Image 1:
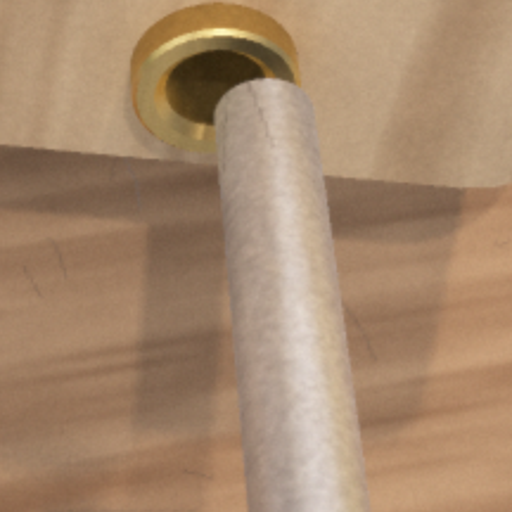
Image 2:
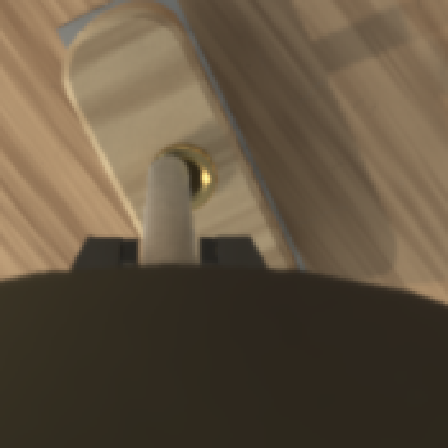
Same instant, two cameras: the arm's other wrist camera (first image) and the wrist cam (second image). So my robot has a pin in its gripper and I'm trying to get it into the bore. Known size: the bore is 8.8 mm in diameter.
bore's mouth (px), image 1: [216, 95]
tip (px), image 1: [264, 115]
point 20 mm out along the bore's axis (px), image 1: [232, 272]
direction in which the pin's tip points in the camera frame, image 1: [-0.10, -0.67, 0.74]
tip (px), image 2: [168, 175]
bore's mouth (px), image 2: [183, 180]
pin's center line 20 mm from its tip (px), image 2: [168, 207]
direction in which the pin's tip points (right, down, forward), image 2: [-0.01, -0.14, 0.99]
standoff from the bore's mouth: 4 mm
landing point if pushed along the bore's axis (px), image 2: [168, 170]
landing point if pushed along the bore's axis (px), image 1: [260, 84]

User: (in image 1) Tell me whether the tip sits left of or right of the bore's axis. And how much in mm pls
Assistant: right, 4 mm

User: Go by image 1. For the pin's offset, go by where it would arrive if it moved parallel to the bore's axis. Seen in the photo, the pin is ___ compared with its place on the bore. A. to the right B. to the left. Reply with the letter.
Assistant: A

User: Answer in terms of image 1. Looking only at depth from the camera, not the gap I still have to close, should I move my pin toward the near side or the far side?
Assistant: Toward the far side.

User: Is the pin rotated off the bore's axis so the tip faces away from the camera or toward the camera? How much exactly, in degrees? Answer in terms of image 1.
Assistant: 0°
